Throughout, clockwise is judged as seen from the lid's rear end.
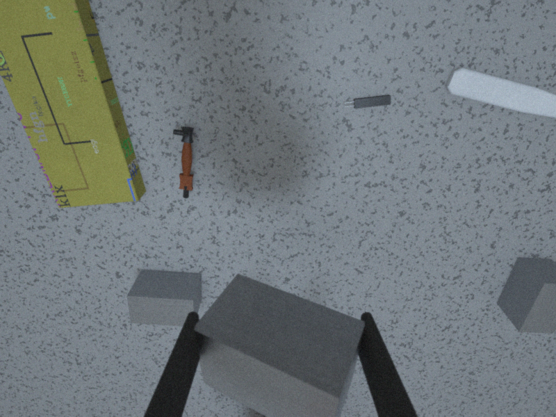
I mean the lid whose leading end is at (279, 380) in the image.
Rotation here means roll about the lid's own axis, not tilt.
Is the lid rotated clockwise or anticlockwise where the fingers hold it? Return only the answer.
clockwise
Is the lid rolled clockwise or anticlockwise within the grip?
clockwise
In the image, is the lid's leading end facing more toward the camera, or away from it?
away
